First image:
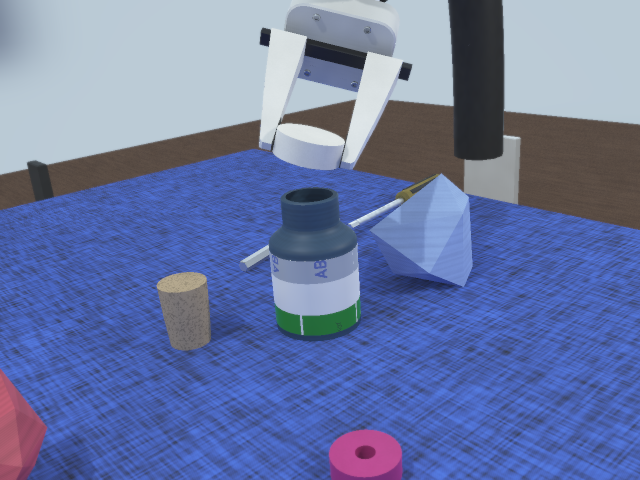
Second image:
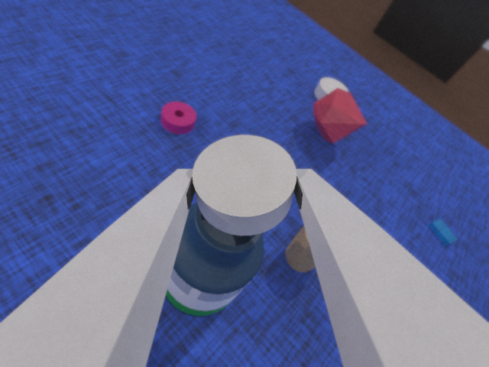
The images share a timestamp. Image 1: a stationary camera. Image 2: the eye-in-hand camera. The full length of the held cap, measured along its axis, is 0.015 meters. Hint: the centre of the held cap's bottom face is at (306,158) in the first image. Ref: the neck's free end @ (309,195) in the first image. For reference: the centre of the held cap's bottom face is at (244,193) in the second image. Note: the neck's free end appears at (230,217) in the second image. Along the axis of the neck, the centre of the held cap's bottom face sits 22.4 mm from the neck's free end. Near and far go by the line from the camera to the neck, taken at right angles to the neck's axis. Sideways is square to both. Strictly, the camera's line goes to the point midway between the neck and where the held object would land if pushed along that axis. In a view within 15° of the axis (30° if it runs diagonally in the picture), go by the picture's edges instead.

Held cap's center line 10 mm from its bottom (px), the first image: (309,141)
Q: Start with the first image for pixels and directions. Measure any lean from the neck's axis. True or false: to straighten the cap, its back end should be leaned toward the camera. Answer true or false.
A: false
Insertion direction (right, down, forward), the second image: [-0.29, 0.56, 0.78]
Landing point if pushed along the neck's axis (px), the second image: (231,218)
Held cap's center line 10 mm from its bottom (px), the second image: (244,178)
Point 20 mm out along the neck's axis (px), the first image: (306,162)
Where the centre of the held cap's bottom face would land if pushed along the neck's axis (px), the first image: (308,195)
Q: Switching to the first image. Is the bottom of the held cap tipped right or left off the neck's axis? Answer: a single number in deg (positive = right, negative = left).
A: -16
